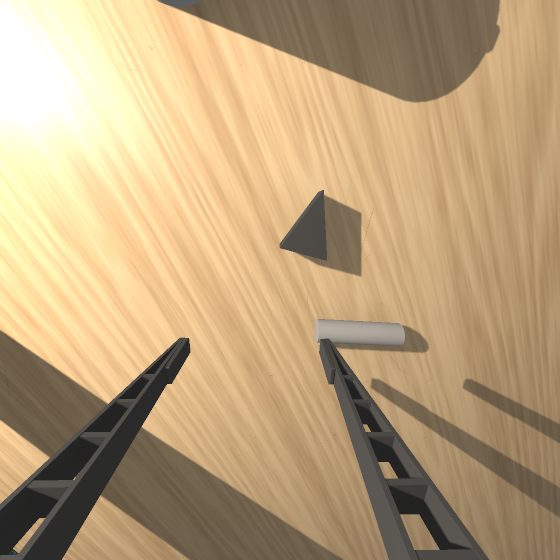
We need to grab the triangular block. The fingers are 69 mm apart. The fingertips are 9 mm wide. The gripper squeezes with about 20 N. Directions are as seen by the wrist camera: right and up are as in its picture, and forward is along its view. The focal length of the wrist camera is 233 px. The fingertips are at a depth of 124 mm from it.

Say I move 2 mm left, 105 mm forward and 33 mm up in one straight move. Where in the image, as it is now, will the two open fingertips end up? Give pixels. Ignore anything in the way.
(229, 281) and (299, 282)

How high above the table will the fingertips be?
-25 mm

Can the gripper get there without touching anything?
No.
